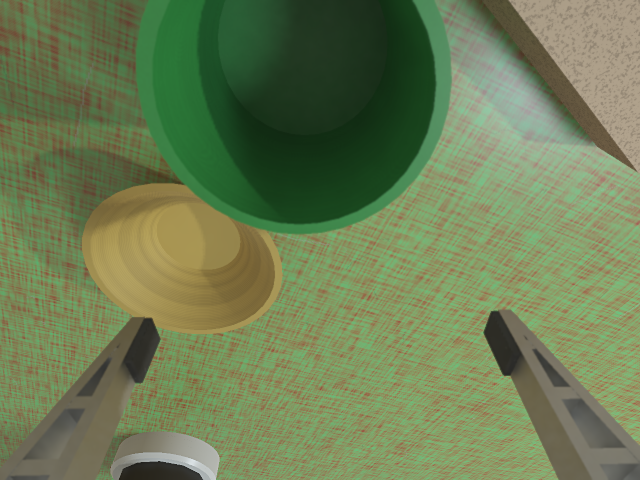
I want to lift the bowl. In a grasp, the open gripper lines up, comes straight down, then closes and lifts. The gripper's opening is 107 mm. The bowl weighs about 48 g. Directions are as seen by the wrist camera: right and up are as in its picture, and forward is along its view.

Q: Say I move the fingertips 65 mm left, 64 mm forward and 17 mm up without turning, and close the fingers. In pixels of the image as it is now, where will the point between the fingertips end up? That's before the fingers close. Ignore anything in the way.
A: (189, 260)

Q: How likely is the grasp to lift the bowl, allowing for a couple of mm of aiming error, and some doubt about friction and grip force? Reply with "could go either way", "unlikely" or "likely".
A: likely
